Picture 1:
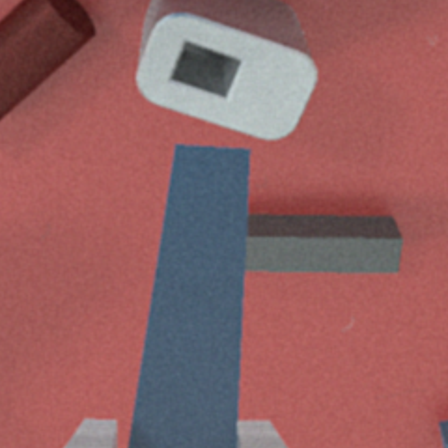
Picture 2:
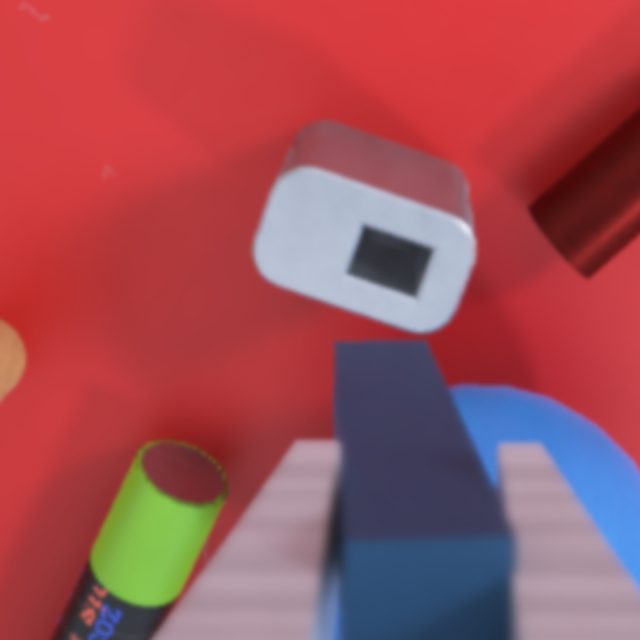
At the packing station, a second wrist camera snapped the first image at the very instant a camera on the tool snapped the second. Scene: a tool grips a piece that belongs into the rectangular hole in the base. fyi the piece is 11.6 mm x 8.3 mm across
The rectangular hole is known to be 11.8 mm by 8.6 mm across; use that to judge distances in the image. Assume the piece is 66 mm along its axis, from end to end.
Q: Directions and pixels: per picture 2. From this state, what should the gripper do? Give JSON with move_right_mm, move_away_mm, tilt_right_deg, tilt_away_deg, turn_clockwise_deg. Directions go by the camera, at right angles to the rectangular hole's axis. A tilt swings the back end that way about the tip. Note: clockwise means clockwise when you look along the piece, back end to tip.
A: {"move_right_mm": 0.0, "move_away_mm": -0.1, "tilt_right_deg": -4, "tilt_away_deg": 14, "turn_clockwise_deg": 19}
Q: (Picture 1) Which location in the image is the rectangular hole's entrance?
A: (206, 71)
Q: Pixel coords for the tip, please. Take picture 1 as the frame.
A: (212, 166)
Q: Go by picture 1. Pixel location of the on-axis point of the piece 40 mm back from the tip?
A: (189, 398)
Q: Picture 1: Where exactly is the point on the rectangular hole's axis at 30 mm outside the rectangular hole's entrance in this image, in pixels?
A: (210, 142)
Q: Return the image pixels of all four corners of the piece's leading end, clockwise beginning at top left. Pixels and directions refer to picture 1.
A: (175, 143), (250, 148), (248, 188), (175, 183)
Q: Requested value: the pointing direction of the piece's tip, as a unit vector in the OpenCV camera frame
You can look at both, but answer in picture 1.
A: [0.09, -0.59, 0.80]
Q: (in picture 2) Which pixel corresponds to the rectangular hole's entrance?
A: (389, 263)
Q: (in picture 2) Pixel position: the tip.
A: (379, 374)
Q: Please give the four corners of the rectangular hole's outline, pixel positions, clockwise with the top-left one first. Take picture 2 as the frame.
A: (363, 226), (433, 250), (415, 299), (346, 275)
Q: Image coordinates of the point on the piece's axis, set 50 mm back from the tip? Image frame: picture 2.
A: (411, 517)
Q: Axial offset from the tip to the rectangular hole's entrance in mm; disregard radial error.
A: 38.0 mm
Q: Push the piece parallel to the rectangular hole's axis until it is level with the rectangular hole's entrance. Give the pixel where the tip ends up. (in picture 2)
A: (389, 263)
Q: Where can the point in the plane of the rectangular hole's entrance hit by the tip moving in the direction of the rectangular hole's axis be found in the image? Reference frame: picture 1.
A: (206, 71)
